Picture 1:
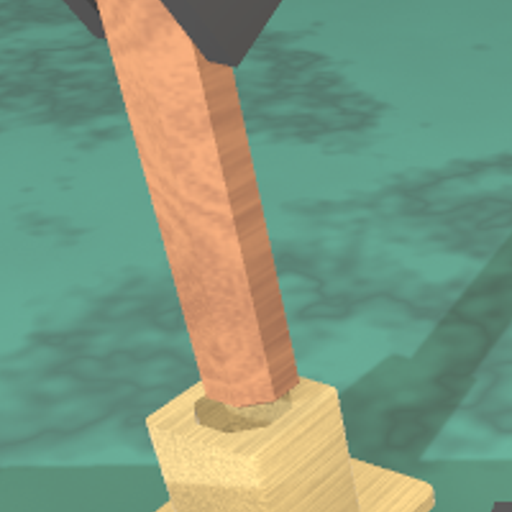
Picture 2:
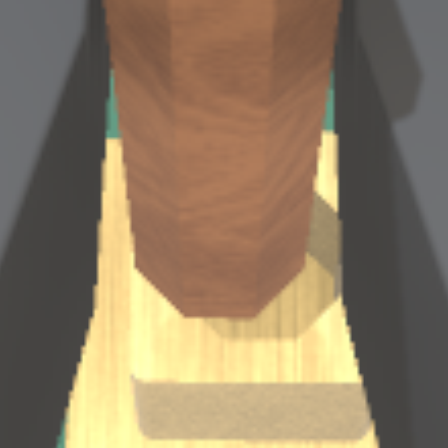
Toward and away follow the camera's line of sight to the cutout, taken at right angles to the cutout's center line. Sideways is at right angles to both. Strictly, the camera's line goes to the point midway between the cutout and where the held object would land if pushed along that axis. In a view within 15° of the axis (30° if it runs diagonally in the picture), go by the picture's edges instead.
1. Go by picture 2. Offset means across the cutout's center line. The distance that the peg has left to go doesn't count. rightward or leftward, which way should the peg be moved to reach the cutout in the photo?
rightward
